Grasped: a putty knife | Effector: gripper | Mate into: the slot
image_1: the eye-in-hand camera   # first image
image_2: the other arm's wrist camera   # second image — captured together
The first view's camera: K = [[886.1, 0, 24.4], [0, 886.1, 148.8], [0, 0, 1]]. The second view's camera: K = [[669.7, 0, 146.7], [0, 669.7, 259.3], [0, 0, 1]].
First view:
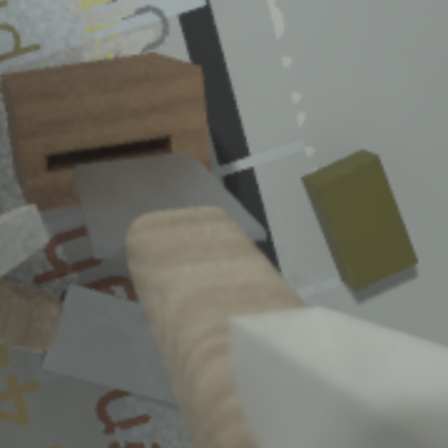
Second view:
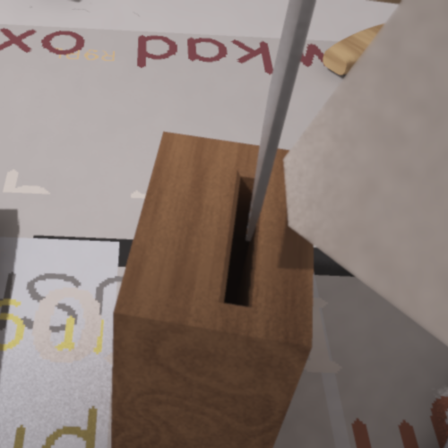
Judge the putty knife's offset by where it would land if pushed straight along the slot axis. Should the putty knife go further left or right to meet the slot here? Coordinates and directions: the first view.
left
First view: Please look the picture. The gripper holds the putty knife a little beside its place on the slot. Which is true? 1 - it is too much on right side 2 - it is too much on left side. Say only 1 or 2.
1
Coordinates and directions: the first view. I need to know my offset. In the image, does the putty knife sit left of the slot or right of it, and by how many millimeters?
Right of it, 3.1 mm
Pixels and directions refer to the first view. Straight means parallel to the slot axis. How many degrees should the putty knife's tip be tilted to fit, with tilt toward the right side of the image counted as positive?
-4°
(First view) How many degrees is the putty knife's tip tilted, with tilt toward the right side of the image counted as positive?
4°
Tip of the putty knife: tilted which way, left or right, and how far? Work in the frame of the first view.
4° to the right
